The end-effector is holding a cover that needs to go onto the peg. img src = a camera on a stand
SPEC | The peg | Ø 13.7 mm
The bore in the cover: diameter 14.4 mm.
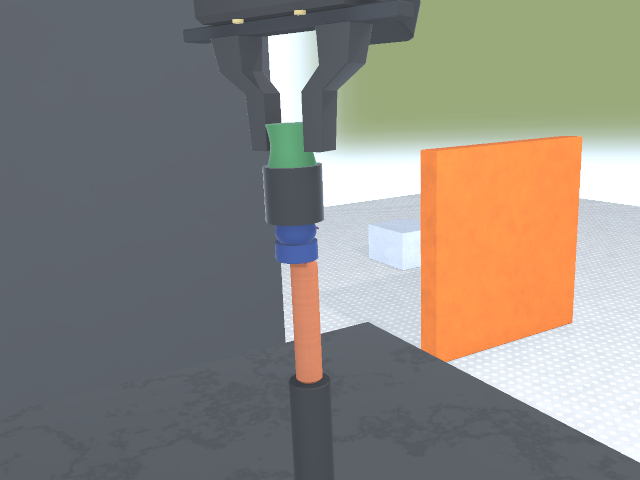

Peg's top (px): (303, 260)
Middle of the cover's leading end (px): (297, 258)
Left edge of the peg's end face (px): (293, 261)
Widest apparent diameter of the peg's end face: 21 px
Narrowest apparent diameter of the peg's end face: 5 px
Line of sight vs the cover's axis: 75°
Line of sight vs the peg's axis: 75°
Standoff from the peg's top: 3.9 mm
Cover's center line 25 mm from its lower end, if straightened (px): (294, 206)
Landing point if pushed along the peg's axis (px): (297, 266)
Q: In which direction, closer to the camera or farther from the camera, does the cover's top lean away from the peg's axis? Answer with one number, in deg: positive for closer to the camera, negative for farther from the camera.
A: 0
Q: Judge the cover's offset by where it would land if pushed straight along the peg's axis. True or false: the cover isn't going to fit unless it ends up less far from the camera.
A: False
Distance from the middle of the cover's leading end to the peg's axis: 10.4 mm
